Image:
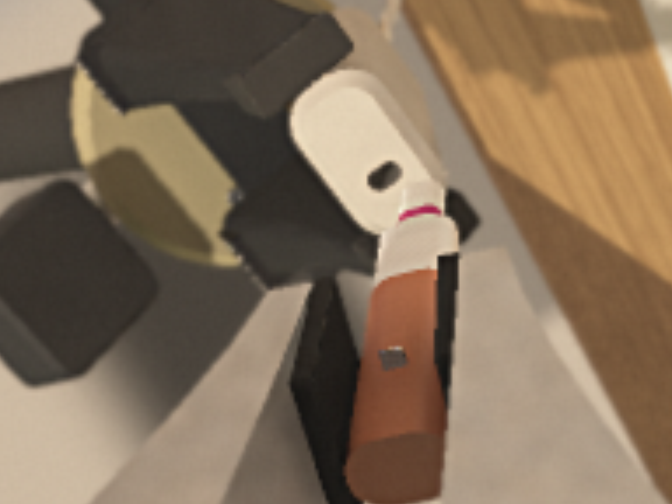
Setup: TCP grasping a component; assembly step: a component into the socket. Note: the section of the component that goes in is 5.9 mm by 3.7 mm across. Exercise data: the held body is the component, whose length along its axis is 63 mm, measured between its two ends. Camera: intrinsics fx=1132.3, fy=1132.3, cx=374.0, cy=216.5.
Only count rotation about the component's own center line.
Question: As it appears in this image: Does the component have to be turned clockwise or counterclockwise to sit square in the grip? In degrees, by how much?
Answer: 4.2° clockwise
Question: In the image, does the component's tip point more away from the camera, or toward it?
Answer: away
